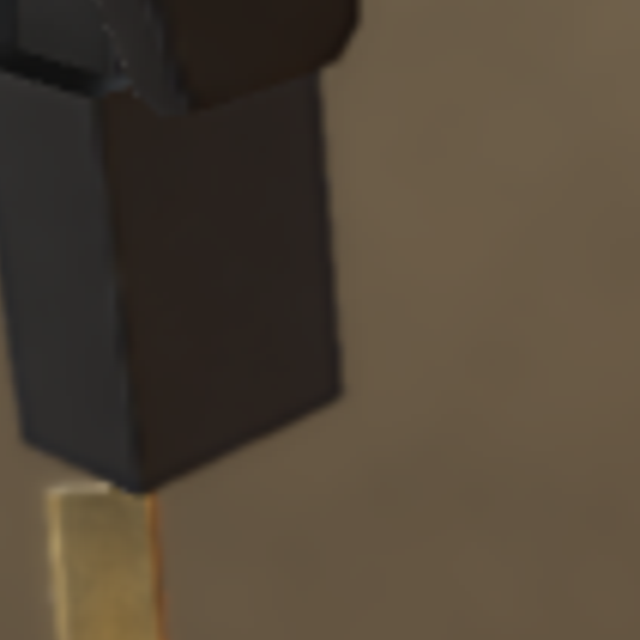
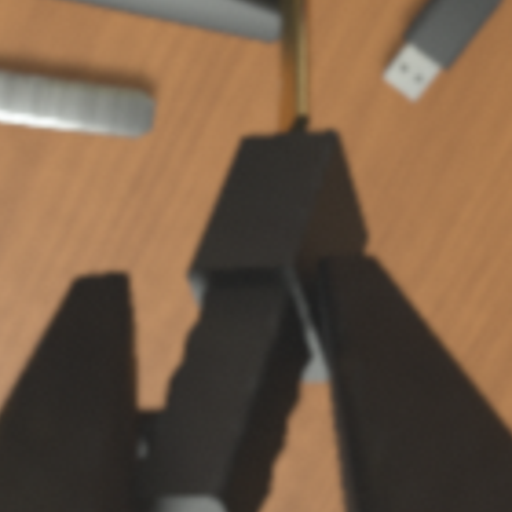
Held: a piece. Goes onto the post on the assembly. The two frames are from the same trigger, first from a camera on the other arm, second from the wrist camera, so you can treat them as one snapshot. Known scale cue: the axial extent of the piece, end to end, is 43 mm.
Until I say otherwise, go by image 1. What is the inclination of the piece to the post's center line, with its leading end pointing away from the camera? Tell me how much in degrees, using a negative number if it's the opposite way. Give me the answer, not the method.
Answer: 15.2

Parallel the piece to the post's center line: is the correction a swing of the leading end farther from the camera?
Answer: no

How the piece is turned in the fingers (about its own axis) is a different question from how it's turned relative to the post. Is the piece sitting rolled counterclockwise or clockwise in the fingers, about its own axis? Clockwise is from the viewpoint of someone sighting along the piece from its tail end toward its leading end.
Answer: counterclockwise

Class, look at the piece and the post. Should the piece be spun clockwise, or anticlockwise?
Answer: clockwise

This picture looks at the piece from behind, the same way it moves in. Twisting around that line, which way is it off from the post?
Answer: Counterclockwise.

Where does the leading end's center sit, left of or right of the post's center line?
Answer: right

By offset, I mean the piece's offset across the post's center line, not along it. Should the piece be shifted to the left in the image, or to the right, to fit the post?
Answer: It should be shifted to the left.

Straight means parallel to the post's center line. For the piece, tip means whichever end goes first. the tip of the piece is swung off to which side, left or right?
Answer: right

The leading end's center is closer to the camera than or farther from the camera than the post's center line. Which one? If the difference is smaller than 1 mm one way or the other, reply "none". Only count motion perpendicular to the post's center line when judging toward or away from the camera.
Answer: farther

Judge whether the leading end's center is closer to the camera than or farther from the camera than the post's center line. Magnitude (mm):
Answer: farther, 3.0 mm

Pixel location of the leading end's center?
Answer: (183, 423)

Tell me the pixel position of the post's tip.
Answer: (100, 486)

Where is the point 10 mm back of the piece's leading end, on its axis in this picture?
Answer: (162, 230)

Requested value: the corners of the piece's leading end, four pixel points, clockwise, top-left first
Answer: (13, 446), (222, 350), (353, 400), (141, 503)

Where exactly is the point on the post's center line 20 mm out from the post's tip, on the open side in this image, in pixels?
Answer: (70, 57)

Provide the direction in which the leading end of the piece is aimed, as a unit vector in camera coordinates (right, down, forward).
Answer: [0.11, 0.81, 0.58]

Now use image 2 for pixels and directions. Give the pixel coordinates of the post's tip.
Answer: (294, 133)

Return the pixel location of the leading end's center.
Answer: (306, 187)

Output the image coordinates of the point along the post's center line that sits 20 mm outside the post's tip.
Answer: (294, 301)

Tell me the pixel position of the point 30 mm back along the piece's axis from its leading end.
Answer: (227, 412)

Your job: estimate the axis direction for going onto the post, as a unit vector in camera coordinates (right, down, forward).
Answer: [0.04, -0.79, 0.61]

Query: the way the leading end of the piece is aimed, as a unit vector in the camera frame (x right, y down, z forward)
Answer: [0.27, -0.67, 0.69]

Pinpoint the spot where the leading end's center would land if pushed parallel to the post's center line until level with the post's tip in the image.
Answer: (306, 169)

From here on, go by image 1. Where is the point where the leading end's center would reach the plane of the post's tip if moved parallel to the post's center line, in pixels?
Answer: (186, 468)

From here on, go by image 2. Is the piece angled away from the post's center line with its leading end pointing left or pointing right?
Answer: right

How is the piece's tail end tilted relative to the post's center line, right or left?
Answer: left
